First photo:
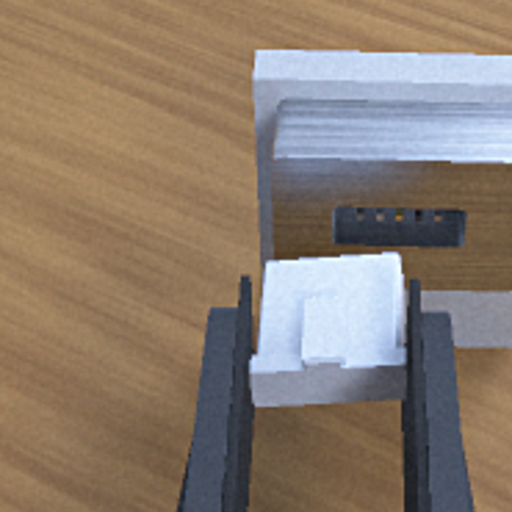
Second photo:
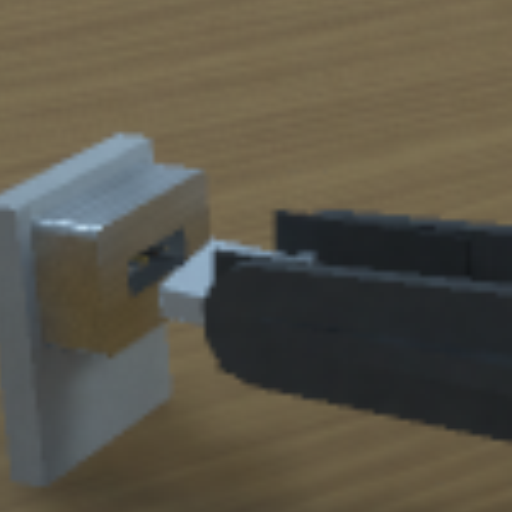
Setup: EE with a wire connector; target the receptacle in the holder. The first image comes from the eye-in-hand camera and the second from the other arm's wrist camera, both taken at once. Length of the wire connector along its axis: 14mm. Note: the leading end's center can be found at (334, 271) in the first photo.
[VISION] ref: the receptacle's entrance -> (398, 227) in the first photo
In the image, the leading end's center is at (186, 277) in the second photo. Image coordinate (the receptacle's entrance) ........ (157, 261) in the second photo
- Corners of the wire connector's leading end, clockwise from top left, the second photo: (156, 286), (212, 237), (215, 268), (160, 318)
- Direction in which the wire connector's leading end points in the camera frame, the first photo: [0.04, -0.78, 0.62]
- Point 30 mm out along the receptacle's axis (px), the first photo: (399, 453)
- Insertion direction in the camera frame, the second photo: [-0.93, -0.13, 0.36]
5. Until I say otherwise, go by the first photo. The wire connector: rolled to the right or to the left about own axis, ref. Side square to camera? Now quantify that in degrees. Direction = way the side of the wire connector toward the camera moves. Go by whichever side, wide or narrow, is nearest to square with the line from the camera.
10 degrees left
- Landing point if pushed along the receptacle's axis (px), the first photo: (337, 216)
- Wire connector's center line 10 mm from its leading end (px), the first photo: (330, 349)
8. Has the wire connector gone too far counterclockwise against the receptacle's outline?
Yes
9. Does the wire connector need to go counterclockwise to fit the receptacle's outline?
No
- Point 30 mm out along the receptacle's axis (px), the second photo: (367, 292)
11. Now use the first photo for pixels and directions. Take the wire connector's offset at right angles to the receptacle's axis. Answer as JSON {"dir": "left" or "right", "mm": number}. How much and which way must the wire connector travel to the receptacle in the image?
{"dir": "right", "mm": 6.3}
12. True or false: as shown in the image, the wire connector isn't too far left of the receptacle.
False
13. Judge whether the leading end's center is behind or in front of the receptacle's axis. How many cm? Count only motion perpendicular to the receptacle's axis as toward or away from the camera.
0.14 cm in front
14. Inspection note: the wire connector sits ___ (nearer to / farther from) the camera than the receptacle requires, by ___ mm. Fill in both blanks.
Nearer to, 1.4 mm
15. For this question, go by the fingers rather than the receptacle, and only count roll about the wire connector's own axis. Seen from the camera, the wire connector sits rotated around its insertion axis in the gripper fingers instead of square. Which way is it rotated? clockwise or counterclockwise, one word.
counterclockwise
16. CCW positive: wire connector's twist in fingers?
+9°
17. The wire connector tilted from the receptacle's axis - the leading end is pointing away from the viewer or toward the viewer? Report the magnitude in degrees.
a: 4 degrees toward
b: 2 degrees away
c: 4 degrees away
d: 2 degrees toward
a
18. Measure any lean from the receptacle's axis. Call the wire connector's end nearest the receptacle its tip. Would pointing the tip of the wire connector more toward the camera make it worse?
Yes
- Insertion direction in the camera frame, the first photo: [0.03, -0.74, 0.67]
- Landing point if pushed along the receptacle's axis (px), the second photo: (129, 268)
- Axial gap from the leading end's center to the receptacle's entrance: 0.82 cm
